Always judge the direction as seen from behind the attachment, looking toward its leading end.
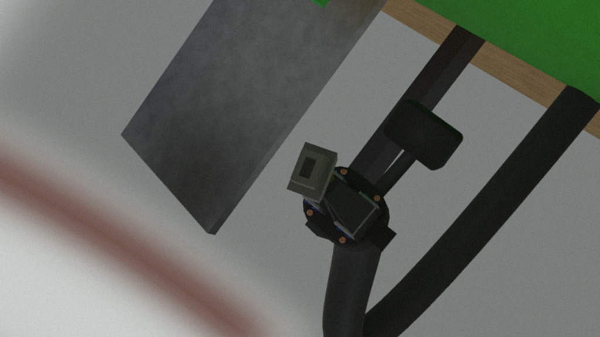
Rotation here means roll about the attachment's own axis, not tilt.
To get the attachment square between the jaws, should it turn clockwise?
No
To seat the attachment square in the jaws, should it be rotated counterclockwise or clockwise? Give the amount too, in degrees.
18° counterclockwise
